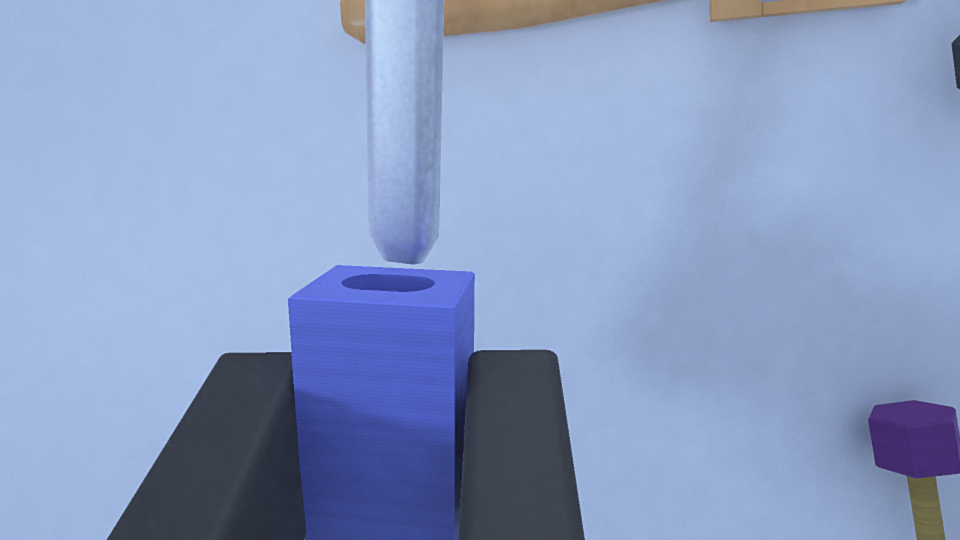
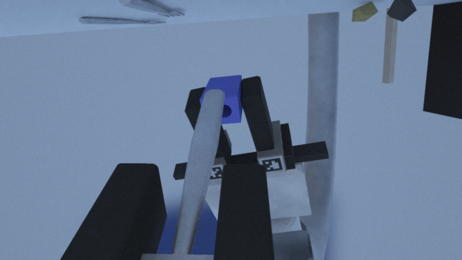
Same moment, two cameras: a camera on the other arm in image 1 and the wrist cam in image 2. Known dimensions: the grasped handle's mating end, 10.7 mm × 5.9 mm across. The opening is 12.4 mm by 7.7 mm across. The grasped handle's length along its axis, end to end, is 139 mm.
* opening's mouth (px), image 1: (388, 282)
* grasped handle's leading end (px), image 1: (403, 259)
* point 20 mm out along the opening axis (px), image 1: (384, 127)
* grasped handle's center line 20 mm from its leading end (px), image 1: (404, 123)
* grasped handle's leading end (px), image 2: (215, 92)
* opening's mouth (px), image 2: (220, 111)
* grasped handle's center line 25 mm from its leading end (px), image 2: (210, 113)
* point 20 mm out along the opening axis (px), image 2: (215, 127)
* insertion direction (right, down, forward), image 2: [0.09, -0.46, 0.88]
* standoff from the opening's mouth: 0.3 mm
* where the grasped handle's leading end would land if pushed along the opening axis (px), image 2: (215, 92)
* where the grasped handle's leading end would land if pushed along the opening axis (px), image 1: (403, 261)
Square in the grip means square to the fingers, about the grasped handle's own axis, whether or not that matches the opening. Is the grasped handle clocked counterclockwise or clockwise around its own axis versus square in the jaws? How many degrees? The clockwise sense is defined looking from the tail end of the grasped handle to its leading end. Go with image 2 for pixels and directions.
0 deg
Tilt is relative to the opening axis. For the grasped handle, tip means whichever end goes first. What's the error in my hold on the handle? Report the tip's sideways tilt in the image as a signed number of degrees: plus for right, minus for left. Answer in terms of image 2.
-4°
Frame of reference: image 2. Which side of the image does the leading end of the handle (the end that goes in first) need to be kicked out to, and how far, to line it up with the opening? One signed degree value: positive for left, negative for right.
-4°
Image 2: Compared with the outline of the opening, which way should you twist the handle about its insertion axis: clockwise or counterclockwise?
Twist it counterclockwise.
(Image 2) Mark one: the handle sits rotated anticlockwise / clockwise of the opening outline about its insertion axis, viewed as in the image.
clockwise
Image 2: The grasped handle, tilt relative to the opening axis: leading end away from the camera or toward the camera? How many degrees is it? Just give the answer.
toward, 2 deg
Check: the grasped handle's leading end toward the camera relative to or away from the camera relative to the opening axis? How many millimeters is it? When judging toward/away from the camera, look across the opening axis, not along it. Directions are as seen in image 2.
toward, 9.9 mm
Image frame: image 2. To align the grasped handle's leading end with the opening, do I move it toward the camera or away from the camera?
away
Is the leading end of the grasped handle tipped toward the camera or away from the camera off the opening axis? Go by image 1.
away
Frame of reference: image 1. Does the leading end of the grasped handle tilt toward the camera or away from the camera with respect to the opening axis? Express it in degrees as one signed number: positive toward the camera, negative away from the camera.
-4
